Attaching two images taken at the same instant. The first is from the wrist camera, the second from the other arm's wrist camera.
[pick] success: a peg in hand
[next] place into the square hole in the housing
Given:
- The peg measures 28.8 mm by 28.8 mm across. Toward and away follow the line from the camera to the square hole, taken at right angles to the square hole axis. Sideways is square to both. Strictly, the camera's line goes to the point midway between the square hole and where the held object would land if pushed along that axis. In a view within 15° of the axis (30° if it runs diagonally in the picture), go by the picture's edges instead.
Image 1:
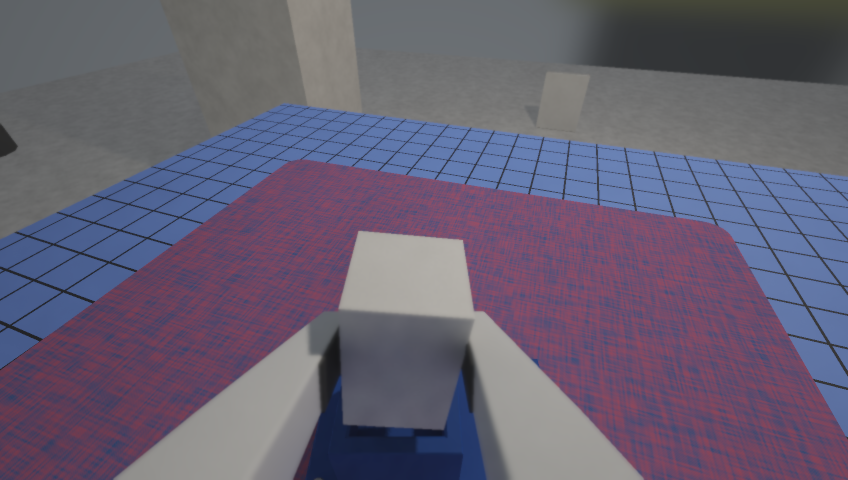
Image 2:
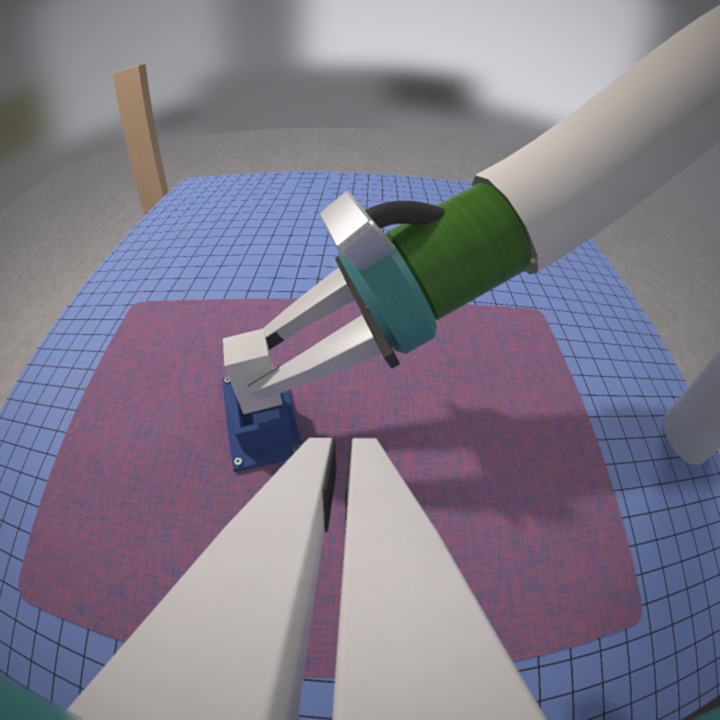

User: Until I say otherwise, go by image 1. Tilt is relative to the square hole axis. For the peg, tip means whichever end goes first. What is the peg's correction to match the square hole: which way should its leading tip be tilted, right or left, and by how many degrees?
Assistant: Right, 7 degrees
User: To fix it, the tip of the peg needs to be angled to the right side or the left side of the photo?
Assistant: It needs to be angled to the right side.
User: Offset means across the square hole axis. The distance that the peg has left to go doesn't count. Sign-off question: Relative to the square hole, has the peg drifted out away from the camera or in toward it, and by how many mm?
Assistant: In toward the camera, 4.2 mm
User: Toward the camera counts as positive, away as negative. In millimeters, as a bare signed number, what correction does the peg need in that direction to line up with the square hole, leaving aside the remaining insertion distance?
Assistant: -4.2
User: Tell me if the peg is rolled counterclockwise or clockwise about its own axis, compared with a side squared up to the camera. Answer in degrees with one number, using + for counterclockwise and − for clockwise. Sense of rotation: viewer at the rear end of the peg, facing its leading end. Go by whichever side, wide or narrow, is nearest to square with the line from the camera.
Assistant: 2
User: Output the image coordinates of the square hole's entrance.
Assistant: (399, 389)
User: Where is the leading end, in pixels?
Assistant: (396, 381)
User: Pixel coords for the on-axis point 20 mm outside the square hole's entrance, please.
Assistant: (396, 356)
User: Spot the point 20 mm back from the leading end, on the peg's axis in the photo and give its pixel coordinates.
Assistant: (401, 341)
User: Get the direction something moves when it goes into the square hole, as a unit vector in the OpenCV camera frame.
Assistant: [0.00, 0.79, 0.62]
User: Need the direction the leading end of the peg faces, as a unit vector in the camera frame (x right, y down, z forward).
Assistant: [-0.11, 0.81, 0.58]
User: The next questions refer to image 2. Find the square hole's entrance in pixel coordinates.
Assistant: (257, 405)
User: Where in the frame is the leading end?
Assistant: (260, 394)
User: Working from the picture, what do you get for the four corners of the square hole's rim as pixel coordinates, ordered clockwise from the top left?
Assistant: (236, 394), (273, 386), (280, 417), (241, 426)
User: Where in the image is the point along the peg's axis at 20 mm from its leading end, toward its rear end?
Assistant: (254, 375)
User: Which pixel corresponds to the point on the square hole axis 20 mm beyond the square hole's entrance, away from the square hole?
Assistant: (253, 389)
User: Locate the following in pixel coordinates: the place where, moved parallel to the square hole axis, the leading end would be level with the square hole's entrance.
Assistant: (263, 404)
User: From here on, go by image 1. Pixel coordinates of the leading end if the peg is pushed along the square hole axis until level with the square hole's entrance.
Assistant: (398, 401)
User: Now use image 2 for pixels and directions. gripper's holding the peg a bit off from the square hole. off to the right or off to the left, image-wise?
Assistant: to the right
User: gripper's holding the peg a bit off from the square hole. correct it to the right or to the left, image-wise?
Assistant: to the left
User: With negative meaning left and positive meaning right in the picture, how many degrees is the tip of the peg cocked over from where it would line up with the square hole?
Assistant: 2°
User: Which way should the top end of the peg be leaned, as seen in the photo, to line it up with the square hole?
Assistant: Right
